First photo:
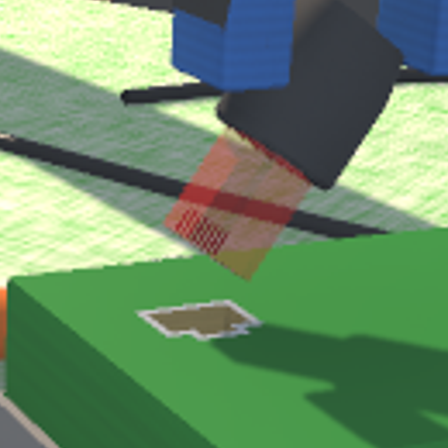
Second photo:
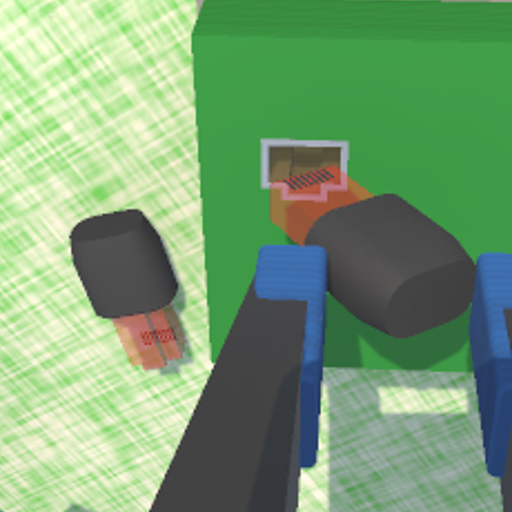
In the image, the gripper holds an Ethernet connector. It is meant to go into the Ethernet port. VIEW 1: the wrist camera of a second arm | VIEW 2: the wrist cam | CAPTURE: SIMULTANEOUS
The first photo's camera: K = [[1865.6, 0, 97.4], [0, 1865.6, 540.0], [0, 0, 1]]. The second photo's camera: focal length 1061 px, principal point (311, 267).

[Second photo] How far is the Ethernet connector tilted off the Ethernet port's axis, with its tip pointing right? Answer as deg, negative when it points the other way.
-34
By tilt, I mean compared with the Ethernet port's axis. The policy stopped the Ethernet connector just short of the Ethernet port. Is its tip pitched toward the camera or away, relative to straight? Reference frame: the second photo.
Its tip is pitched away from the camera.
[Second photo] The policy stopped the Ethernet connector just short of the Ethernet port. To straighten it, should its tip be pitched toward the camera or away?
Its tip should be pitched toward the camera.
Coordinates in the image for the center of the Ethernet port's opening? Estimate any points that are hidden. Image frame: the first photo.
(199, 318)
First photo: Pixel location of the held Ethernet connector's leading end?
(204, 253)
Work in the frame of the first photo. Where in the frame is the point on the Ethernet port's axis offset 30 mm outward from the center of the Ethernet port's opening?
(218, 88)
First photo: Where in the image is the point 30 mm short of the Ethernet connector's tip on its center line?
(337, 51)
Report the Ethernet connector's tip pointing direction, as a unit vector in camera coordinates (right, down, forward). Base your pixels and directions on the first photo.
[-0.55, 0.83, 0.14]
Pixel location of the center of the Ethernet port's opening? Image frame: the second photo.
(304, 164)
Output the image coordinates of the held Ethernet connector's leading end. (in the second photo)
(301, 191)
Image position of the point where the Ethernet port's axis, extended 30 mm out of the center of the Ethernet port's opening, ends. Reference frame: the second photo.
(293, 267)
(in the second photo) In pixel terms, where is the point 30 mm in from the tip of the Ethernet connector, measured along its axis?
(414, 284)
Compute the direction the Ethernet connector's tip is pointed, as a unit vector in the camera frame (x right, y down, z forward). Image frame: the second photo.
[-0.53, -0.47, 0.71]
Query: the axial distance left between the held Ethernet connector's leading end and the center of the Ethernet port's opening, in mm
8.8 mm
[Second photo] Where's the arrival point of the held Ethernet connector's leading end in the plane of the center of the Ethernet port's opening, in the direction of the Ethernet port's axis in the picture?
(304, 165)
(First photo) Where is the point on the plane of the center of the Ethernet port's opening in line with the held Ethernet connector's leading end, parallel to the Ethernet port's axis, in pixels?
(199, 318)
